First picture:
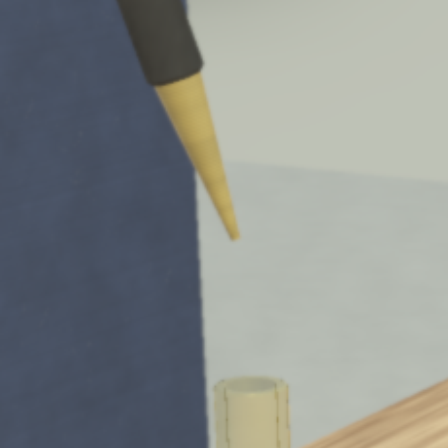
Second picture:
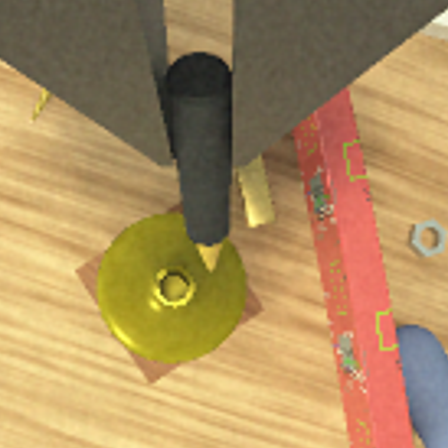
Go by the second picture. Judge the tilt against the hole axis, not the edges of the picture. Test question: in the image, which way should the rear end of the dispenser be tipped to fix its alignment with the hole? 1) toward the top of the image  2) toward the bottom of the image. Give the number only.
2
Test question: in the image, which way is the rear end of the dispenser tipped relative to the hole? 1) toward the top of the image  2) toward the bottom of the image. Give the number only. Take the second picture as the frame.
1
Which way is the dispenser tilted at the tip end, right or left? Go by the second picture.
Right
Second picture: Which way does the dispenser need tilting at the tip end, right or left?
Left
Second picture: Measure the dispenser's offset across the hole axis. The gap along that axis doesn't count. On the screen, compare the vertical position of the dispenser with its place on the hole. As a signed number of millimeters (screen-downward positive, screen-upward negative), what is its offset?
-4.3 mm
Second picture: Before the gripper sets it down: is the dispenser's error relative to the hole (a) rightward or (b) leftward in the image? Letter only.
a
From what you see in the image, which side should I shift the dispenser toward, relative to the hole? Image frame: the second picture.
The left
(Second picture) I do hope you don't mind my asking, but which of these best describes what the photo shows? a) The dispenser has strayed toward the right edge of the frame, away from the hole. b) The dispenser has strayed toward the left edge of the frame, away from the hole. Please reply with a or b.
a
